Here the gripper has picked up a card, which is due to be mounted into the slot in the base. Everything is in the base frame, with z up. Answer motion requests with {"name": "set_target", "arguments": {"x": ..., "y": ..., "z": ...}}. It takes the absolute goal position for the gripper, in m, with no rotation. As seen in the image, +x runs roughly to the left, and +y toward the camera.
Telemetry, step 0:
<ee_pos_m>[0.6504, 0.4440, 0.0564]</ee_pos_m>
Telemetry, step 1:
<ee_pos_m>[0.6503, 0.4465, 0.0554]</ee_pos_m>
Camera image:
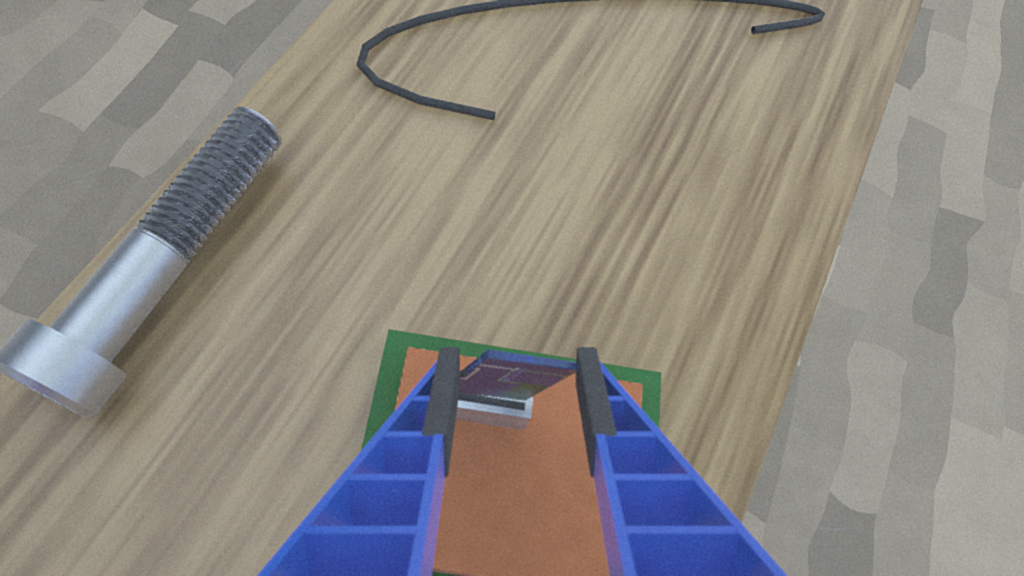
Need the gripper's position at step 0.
[0.6504, 0.4440, 0.0564]

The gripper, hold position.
{"name": "set_target", "arguments": {"x": 0.6503, "y": 0.4465, "z": 0.0554}}

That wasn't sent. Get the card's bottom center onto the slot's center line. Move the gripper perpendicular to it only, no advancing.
{"name": "set_target", "arguments": {"x": 0.6504, "y": 0.4465, "z": 0.0554}}
